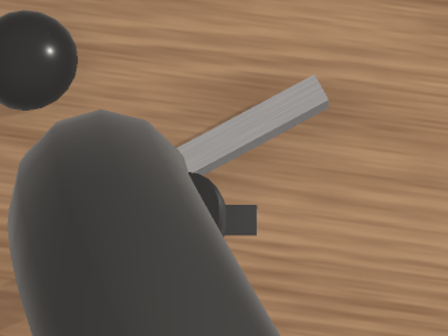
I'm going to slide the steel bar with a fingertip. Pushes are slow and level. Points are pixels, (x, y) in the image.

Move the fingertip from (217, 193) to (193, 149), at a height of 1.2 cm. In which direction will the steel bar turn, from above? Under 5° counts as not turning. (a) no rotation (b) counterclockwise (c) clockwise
c
